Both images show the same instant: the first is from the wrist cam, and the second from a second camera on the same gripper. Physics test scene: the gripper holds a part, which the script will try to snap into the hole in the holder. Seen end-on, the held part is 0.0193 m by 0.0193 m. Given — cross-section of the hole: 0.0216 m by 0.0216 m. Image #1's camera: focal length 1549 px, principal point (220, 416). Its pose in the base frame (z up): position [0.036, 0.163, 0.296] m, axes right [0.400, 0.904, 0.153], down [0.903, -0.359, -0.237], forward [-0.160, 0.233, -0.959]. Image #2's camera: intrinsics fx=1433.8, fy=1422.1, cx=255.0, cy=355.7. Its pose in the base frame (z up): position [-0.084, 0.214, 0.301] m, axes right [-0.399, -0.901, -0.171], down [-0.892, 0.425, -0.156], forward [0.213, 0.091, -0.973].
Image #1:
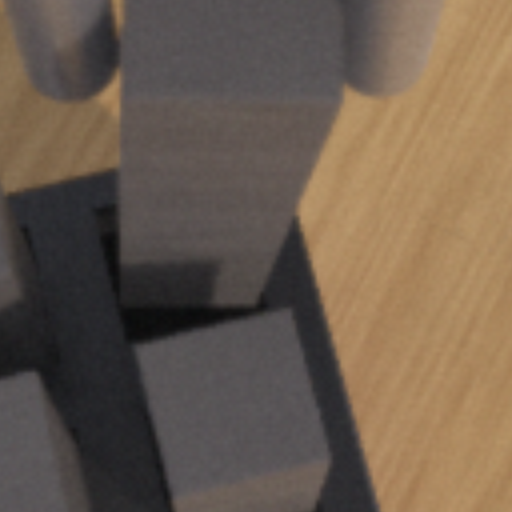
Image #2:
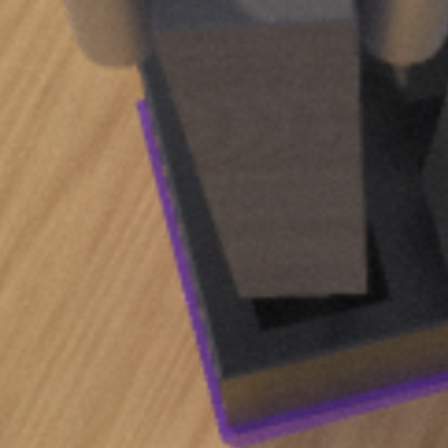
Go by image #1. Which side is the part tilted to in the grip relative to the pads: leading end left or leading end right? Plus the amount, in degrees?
left, 4°

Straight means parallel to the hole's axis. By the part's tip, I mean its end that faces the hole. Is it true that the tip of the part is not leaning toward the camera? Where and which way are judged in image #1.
Yes

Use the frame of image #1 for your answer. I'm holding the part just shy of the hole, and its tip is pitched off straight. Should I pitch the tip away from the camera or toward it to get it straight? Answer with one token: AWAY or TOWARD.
TOWARD

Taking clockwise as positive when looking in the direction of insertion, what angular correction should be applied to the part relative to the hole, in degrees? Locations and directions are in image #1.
-14°

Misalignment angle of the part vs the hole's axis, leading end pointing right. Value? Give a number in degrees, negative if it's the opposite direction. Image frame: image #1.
-4

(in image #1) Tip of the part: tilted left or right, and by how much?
Left by 4°
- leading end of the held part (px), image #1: (186, 240)
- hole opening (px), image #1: (179, 259)
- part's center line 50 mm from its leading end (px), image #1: (208, 126)
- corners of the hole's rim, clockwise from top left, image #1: (92, 209), (231, 175), (268, 309), (126, 344)
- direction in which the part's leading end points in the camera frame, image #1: [-0.07, 0.14, 0.99]
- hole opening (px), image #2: (308, 252)
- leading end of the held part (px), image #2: (301, 236)
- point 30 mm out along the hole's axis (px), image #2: (314, 194)
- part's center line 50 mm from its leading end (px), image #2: (278, 96)
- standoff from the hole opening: 9.2 mm
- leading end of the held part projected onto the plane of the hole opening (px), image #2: (300, 252)
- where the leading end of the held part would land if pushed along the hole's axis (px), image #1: (188, 259)

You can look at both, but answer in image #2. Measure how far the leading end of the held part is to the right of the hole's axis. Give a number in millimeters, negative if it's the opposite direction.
-1.3

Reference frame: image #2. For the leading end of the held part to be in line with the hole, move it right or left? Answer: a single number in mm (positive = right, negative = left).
1.3
